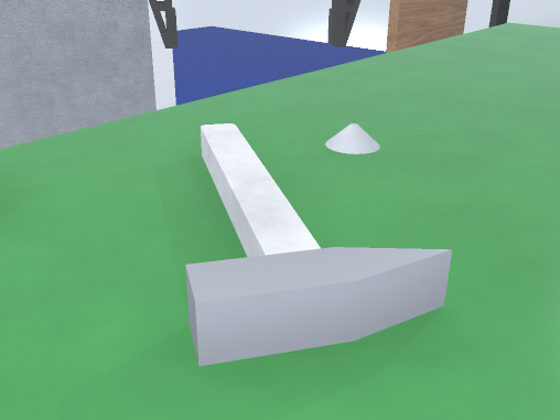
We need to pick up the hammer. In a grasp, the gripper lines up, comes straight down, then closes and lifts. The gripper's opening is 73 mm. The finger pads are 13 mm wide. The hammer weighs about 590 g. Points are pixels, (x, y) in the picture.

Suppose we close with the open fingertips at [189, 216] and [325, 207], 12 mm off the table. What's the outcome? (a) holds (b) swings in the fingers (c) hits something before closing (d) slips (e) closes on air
b
